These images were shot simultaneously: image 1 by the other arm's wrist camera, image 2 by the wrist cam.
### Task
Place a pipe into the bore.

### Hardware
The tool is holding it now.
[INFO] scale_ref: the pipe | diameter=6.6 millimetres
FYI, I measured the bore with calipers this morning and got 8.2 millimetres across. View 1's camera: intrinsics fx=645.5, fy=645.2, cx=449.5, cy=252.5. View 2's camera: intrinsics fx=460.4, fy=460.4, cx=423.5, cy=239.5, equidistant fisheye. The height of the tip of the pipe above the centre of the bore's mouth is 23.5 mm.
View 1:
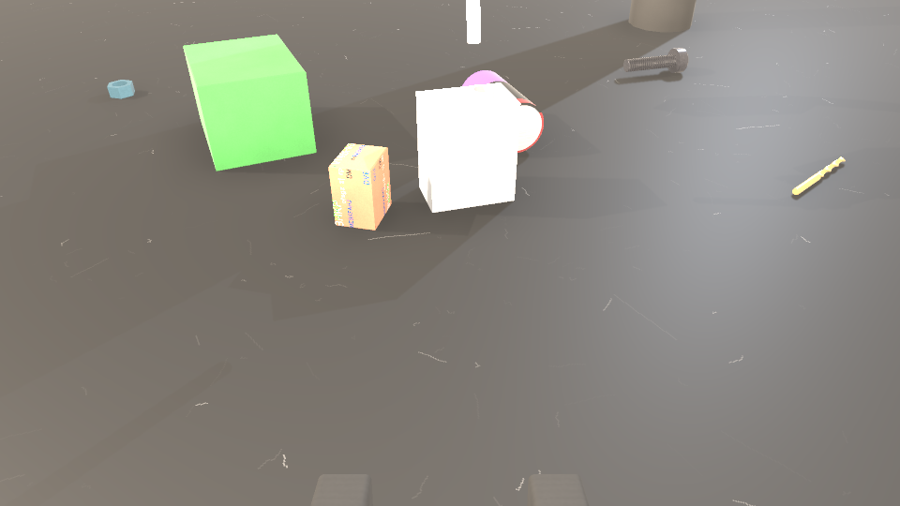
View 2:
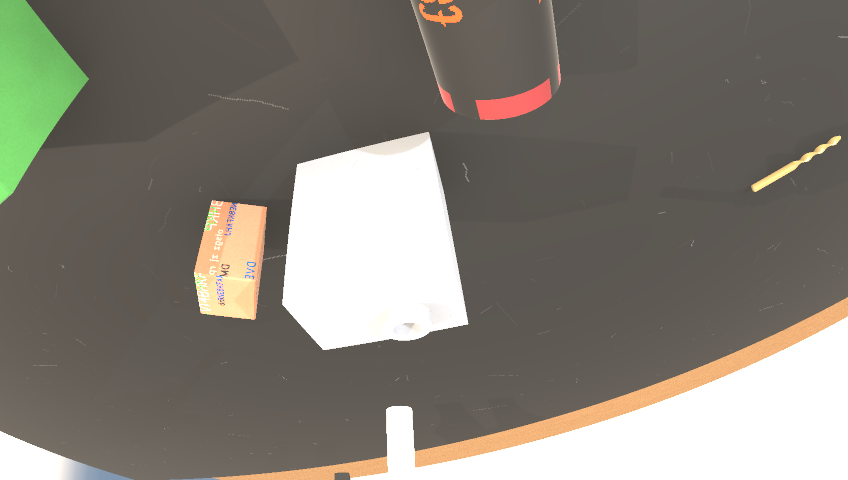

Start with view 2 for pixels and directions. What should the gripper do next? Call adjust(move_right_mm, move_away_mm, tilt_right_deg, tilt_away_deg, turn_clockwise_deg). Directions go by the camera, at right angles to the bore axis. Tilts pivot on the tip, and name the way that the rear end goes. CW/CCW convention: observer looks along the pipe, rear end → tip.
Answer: adjust(4.2, 0.8, 3, 0, 0)

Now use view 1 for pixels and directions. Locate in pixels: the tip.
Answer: (474, 41)

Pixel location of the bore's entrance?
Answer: (481, 88)

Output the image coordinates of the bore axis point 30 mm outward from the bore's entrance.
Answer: (483, 28)

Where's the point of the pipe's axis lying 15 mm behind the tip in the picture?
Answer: (473, 10)

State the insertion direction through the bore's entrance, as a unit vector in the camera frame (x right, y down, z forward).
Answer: [0.00, 0.82, 0.57]

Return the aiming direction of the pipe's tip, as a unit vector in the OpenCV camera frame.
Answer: [0.05, 0.82, 0.57]

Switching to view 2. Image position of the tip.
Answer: (399, 409)

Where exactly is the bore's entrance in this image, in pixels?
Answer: (407, 329)

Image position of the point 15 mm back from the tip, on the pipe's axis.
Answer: (401, 466)

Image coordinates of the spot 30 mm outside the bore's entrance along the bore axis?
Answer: (418, 433)

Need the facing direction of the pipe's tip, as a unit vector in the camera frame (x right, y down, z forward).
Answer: [-0.06, -0.77, 0.63]

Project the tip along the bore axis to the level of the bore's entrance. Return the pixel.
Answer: (392, 329)

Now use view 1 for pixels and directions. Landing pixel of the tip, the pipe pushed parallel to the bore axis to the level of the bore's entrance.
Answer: (473, 88)
